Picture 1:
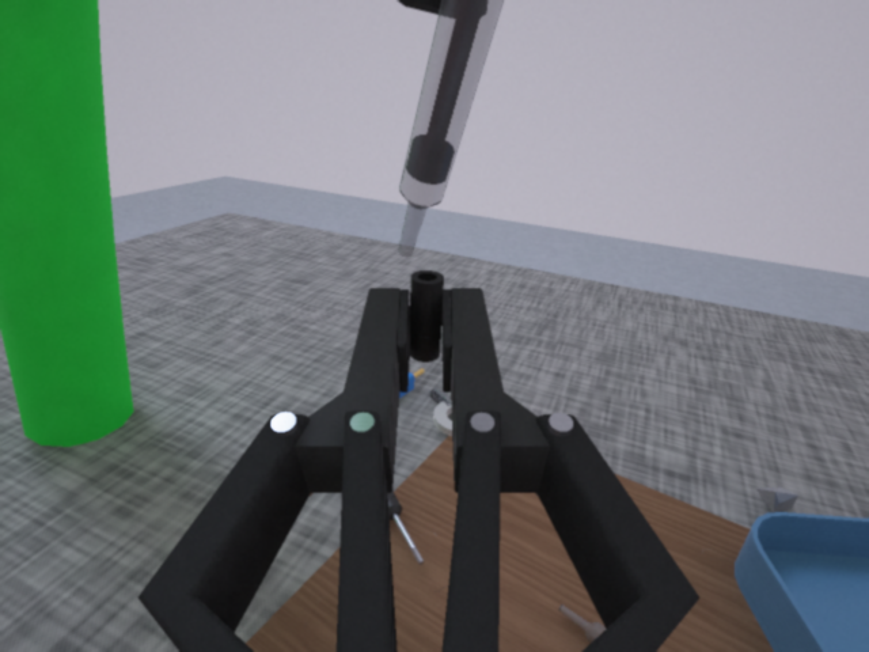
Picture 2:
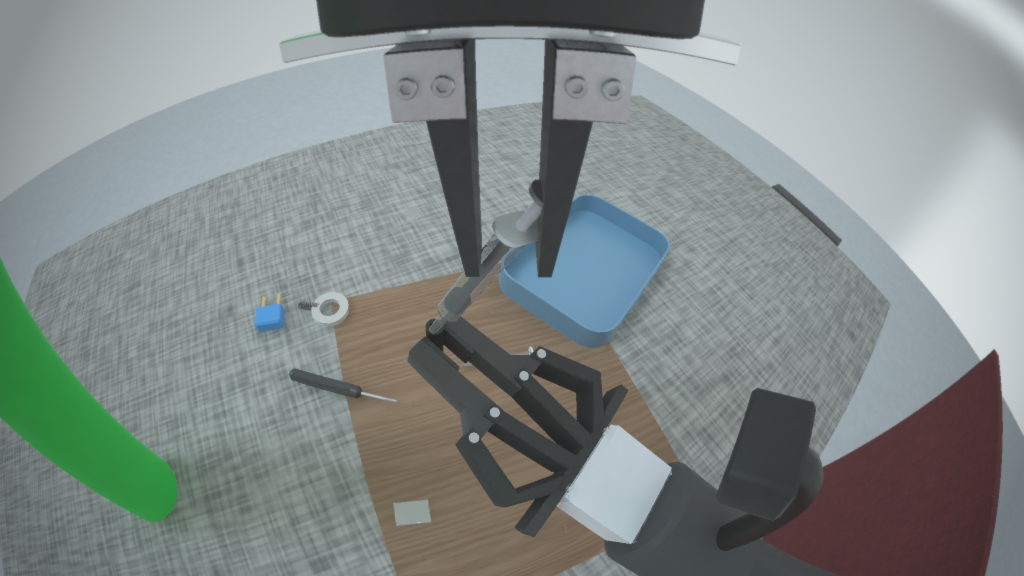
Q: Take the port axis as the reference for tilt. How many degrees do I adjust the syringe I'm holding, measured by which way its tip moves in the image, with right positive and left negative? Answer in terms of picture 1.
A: 12°
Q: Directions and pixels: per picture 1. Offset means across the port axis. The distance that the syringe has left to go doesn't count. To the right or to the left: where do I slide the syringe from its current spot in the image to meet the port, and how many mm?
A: To the right, 6 mm
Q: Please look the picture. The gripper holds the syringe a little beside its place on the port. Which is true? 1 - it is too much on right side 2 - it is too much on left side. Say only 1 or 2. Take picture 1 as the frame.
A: 2
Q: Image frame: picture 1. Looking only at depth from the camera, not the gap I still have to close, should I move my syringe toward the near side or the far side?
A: Toward the far side.
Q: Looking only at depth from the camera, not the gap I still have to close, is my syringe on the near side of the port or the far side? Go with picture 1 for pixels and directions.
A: It's on the near side.
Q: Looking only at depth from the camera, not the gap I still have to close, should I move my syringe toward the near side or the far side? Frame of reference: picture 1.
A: Toward the far side.
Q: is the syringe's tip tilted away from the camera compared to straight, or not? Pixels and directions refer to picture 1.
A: yes
